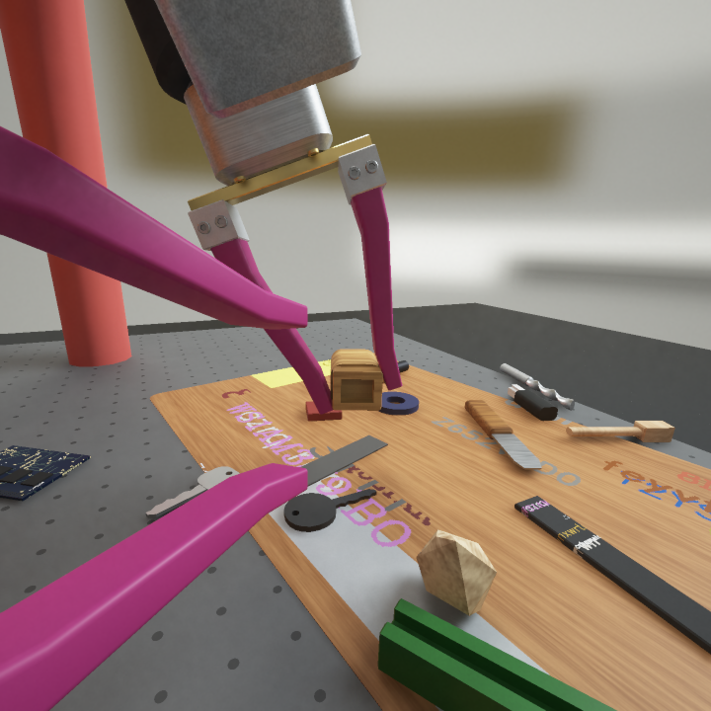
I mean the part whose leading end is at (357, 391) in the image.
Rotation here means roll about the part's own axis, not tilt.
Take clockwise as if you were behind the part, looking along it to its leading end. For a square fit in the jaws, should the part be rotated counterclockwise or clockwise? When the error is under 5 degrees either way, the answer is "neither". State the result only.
Clockwise

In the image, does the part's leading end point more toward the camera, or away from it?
Toward

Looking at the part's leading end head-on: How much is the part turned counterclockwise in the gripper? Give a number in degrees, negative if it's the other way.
-20.3
